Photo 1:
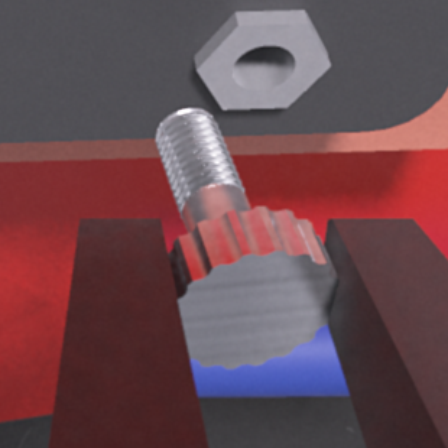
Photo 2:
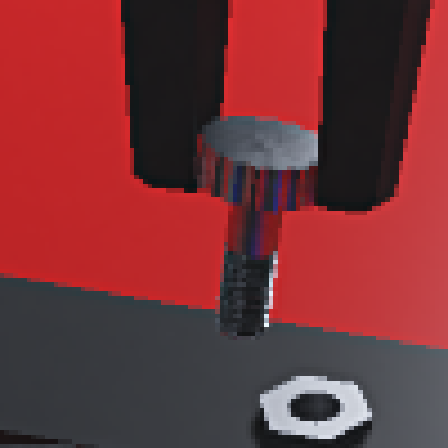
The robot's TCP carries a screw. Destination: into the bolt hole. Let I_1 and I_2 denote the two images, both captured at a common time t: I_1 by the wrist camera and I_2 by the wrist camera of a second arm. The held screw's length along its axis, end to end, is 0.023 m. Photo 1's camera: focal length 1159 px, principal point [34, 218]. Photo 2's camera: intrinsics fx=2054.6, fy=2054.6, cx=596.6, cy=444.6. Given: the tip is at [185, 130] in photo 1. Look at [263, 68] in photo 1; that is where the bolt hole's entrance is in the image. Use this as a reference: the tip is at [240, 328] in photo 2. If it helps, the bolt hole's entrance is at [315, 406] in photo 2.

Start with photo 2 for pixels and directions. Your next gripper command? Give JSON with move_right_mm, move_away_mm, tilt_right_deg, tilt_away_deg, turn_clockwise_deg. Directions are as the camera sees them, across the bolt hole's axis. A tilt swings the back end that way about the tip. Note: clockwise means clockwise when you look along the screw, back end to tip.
{"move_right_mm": 8.2, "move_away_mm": -3.5, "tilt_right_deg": -8, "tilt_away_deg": -5, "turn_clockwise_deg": 0}
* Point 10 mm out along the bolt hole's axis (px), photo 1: [280, 143]
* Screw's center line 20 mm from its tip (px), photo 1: [244, 288]
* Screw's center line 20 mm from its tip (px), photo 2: [262, 165]
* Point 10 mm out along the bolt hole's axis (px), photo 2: [314, 332]
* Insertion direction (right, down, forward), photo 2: [-0.07, 0.82, 0.57]
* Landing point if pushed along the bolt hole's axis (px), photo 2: [242, 391]
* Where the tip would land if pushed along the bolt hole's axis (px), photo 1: [174, 66]
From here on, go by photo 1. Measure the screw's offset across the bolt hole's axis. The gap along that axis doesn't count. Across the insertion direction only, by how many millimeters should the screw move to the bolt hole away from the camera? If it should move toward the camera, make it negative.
+2.9 mm
